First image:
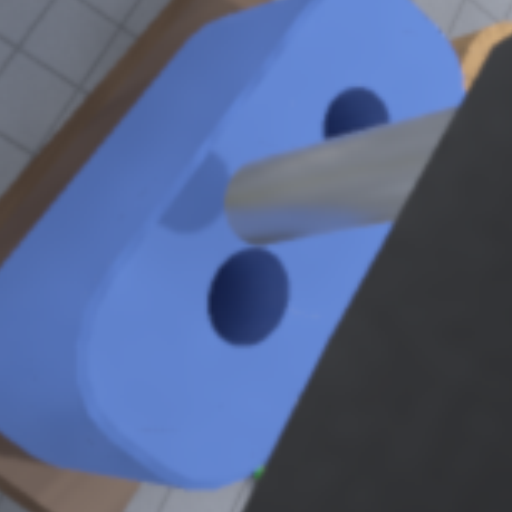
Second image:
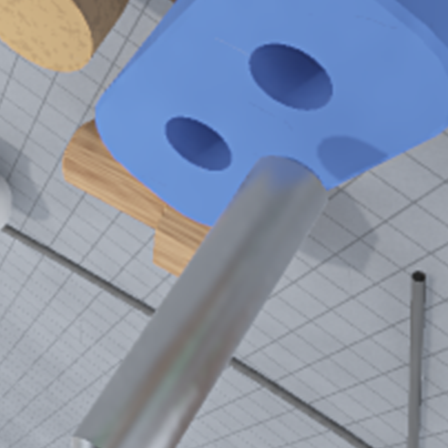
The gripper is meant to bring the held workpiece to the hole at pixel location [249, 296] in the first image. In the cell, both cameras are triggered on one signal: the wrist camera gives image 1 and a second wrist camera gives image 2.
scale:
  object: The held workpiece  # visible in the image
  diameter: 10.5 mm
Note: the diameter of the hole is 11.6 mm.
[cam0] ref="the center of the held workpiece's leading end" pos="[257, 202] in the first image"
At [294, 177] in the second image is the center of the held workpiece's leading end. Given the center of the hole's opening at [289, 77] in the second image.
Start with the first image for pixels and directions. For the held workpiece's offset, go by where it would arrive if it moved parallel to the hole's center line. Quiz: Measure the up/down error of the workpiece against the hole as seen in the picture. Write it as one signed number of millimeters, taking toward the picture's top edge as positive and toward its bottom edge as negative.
+11.0 mm
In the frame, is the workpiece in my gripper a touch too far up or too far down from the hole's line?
up
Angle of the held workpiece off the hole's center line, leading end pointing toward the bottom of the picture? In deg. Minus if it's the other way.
2.9
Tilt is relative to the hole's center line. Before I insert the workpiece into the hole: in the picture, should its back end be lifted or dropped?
Dropped
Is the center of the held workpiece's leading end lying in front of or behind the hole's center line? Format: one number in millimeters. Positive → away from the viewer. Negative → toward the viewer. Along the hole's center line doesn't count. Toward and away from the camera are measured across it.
-3.3
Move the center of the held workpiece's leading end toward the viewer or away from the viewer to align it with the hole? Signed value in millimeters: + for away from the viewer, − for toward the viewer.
3.3
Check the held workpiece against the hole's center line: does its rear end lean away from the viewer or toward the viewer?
away
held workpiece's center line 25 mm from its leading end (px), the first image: [379, 174]
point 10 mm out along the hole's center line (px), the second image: [254, 130]
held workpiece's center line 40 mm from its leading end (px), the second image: [132, 428]
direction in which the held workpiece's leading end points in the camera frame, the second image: [0.59, -0.70, 0.40]
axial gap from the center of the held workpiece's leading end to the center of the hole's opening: 7.0 mm
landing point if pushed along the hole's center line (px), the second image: [316, 141]
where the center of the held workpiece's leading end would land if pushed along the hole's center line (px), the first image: [229, 205]
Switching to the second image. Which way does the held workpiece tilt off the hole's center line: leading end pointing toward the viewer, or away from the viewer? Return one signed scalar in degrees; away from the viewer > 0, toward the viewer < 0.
-3.5
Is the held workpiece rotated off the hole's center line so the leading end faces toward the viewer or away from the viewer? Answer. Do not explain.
toward
